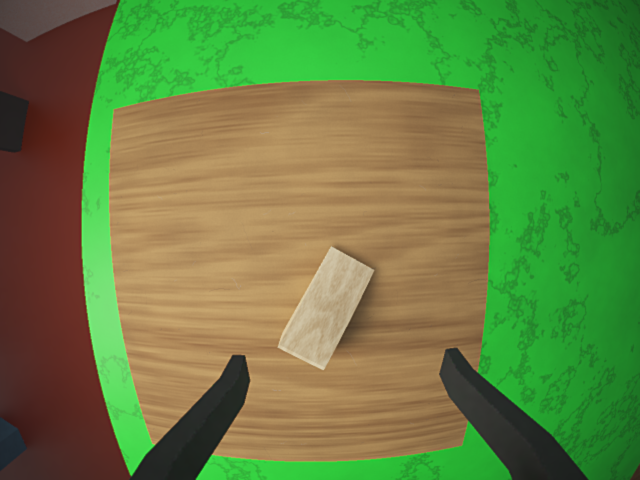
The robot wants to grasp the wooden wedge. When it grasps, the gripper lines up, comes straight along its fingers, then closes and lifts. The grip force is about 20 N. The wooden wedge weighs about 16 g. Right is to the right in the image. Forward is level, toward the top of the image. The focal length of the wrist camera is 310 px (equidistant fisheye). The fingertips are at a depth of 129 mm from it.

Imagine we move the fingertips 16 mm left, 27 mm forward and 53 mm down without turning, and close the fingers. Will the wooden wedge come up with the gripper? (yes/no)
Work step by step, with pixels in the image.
Open fingertips: (240, 285) and (389, 283)
Their height above the table: 11 mm
Way in: clear.
The fingers overlap it by 7 mm from their tips.
They meet a corner or a slope.
That's too steep for friction to hold.
Answer: no

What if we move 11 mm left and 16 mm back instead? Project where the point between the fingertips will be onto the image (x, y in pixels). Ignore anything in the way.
(321, 398)

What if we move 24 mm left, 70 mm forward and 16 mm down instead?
(294, 210)

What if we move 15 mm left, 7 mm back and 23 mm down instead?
(314, 361)

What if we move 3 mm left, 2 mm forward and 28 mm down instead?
(337, 341)
